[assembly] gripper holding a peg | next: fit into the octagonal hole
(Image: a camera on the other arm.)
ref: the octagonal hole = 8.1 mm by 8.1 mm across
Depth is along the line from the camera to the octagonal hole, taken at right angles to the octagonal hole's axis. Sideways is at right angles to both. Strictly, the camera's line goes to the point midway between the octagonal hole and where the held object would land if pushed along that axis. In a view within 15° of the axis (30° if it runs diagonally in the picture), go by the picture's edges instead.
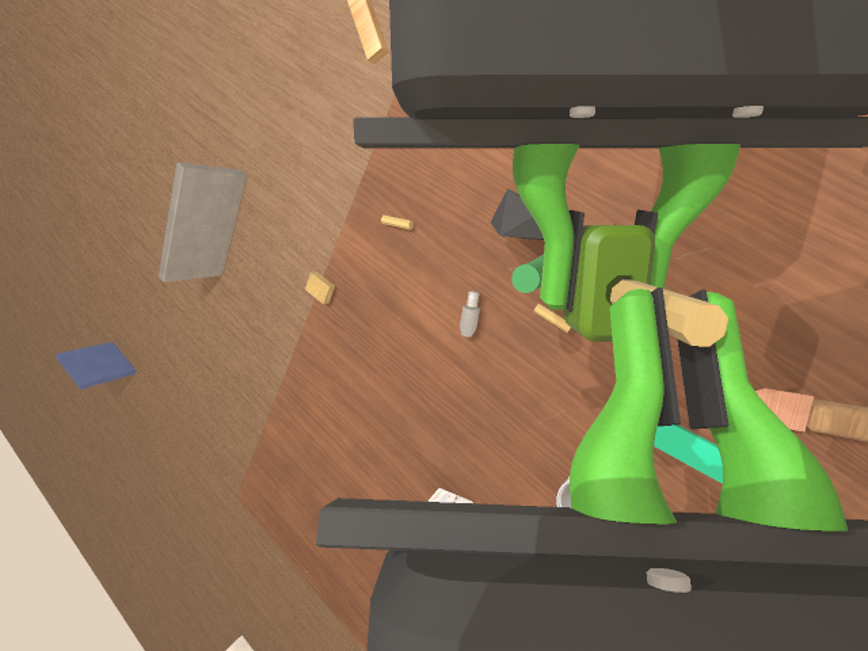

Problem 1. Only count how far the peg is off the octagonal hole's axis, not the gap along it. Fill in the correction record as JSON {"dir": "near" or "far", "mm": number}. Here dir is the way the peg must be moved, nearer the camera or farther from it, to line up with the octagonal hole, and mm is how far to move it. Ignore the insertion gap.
{"dir": "near", "mm": 1}
